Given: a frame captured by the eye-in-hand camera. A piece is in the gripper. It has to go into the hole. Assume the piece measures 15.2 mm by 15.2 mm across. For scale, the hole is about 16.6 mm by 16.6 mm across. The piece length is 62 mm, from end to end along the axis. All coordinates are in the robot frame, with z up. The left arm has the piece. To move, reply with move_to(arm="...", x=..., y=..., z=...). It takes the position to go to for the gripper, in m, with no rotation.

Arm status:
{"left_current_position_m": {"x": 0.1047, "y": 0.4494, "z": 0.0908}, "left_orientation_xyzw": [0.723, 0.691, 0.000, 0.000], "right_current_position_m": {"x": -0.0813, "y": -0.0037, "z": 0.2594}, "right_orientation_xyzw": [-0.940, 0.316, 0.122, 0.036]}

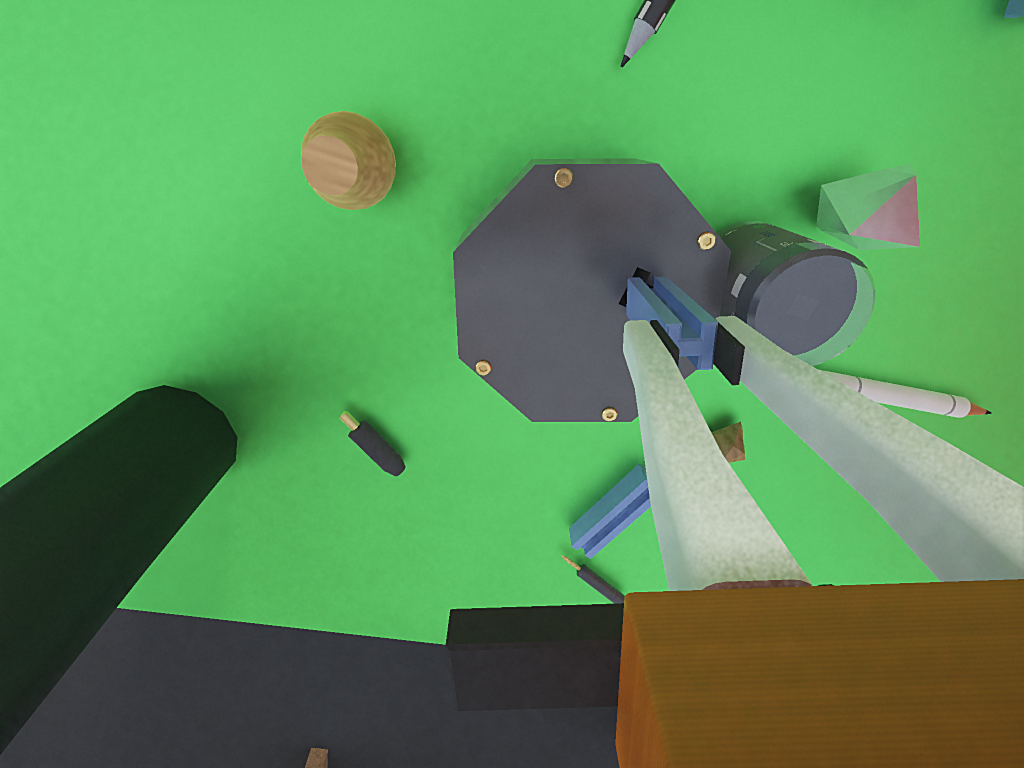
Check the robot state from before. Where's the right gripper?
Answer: {"x": -0.0813, "y": -0.0037, "z": 0.2594}
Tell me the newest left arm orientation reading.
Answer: [0.723, 0.691, 0.000, 0.000]
